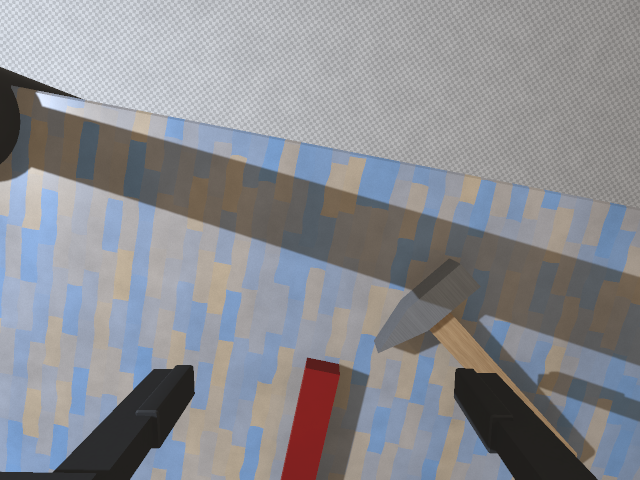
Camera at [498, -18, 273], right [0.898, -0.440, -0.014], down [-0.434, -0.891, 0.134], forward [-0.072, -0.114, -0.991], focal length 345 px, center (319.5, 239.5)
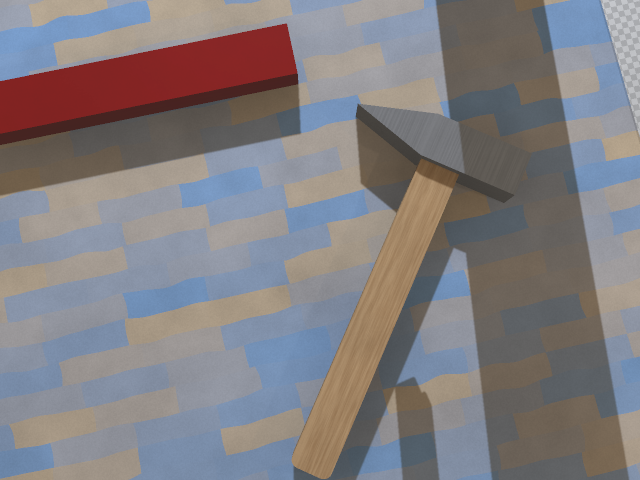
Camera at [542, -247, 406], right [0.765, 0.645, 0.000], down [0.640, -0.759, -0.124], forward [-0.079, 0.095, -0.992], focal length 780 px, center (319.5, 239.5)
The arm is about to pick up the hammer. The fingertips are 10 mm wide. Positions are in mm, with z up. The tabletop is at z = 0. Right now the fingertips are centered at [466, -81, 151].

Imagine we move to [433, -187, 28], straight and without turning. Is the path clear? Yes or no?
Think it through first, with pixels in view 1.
Path of the gripper's tip: [323, 381] to [345, 428]
Height above the table: 151 mm to 28 mm
Nothing is in the way.
Answer: Yes

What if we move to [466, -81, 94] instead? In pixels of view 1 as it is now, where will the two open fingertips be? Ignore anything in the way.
[233, 323] and [414, 325]

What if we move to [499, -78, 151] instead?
[268, 336] and [534, 339]

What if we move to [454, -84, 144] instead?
[176, 390] and [421, 393]

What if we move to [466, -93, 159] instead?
[200, 420] and [474, 423]
